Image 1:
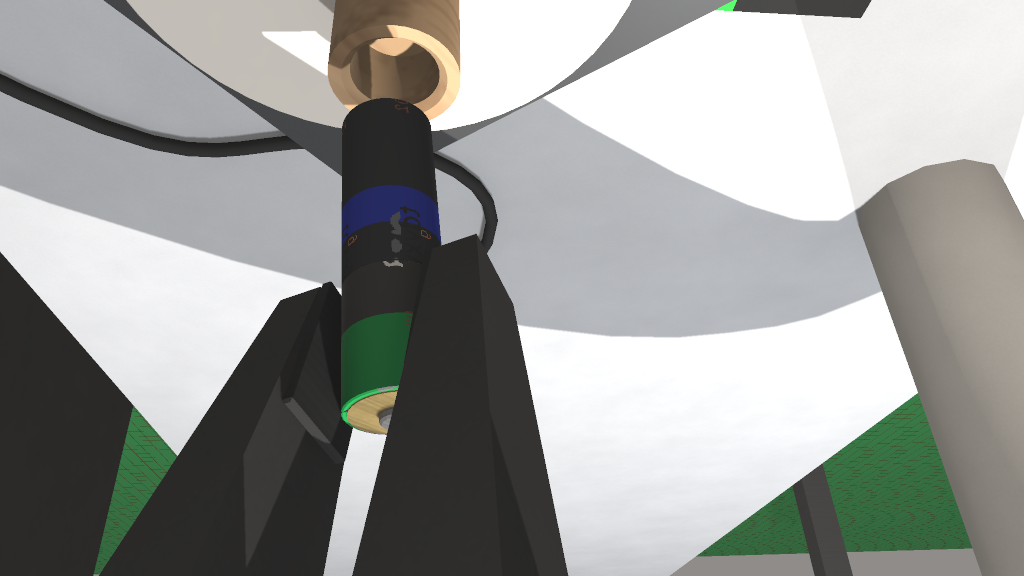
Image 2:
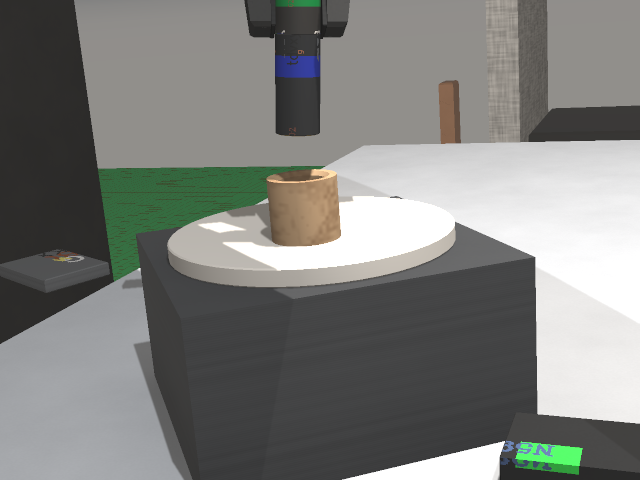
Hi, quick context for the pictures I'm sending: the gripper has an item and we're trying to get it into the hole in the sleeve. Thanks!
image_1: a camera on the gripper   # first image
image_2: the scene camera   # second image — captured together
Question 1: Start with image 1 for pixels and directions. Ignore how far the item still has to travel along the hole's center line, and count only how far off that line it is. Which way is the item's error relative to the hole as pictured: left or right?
Left
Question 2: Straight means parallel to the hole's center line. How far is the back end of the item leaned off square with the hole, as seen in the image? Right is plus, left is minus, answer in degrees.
4°
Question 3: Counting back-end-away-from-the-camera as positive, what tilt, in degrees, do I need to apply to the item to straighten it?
2 degrees
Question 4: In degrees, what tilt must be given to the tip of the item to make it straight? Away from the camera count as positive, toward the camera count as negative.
-2°
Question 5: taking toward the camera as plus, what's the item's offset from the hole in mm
+1.5 mm
